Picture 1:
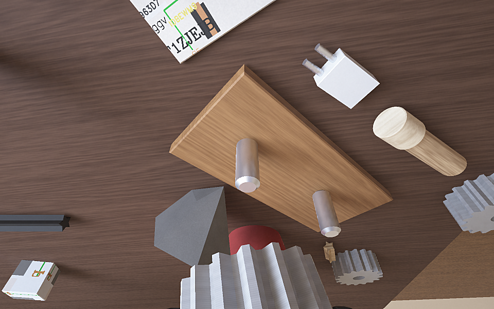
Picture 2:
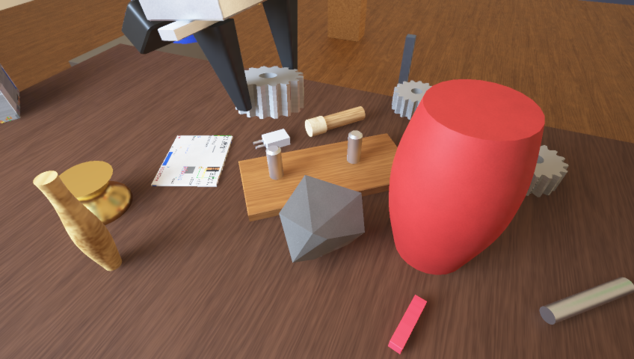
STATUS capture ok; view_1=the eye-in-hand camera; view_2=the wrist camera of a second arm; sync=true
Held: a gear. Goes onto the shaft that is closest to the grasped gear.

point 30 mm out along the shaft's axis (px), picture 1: (248,246)
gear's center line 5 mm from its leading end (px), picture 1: (251,293)
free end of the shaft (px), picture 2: (273,148)
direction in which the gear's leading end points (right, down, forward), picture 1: [-0.16, -0.64, 0.75]
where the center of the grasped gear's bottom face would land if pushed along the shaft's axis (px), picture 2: (275,149)
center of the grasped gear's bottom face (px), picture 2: (270,105)
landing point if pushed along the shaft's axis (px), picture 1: (247,190)
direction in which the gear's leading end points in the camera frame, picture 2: [0.00, 0.84, 0.55]
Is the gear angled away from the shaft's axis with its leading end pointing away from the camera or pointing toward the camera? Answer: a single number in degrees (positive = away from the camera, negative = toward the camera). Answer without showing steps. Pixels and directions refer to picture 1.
5
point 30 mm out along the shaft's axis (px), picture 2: (269,117)
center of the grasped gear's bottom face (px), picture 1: (248,279)
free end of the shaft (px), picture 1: (247,187)
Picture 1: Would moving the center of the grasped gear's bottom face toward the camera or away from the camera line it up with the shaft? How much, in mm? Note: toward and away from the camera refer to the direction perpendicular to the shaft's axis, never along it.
toward, 2.7 mm
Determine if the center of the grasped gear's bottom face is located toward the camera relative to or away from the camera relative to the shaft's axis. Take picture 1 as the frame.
away
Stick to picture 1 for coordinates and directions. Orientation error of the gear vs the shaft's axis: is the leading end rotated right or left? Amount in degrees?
left, 10 degrees
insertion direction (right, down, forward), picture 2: [0.01, 0.72, 0.69]
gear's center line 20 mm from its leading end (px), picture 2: (268,78)
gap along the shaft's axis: 41.6 mm
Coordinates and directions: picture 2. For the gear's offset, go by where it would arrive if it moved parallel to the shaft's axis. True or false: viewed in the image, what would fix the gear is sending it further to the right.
False
